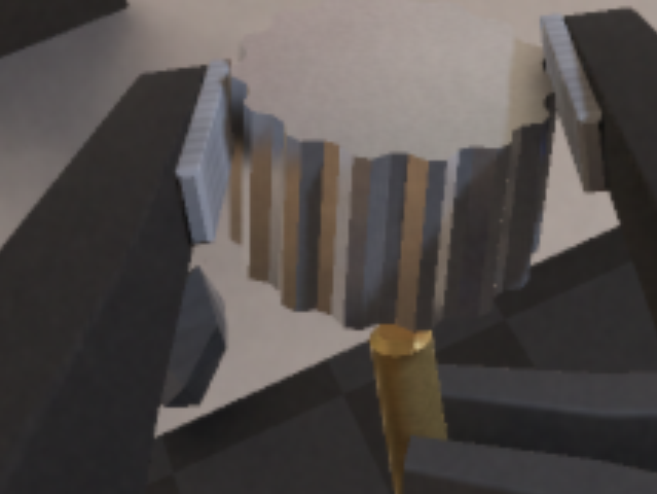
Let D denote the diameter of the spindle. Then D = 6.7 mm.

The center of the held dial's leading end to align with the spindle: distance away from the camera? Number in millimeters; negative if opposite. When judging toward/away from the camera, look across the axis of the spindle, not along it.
2

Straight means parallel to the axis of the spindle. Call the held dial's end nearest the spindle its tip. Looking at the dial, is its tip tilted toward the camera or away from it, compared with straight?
away

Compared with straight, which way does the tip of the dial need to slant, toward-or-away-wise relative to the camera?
Toward the camera

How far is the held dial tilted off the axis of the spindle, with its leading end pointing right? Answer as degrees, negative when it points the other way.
-11

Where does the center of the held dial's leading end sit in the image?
(384, 230)

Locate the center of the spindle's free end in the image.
(399, 328)

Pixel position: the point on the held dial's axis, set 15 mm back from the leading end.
(393, 103)

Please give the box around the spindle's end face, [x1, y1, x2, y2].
[377, 315, 420, 341]

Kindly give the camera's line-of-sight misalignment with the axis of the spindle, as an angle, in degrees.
54°

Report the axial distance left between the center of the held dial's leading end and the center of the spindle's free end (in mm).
14 mm

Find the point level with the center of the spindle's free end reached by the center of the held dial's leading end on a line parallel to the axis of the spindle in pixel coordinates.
(401, 340)

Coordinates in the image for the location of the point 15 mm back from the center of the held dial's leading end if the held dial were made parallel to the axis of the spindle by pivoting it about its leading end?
(363, 98)
